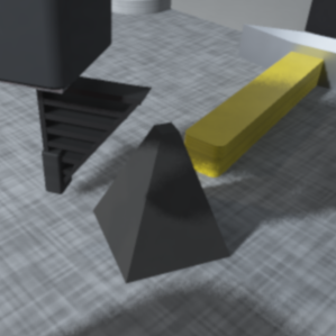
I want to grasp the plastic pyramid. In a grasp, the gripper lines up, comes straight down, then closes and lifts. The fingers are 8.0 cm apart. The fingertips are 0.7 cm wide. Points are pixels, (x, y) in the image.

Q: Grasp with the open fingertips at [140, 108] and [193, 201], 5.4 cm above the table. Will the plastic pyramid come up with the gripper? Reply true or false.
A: true
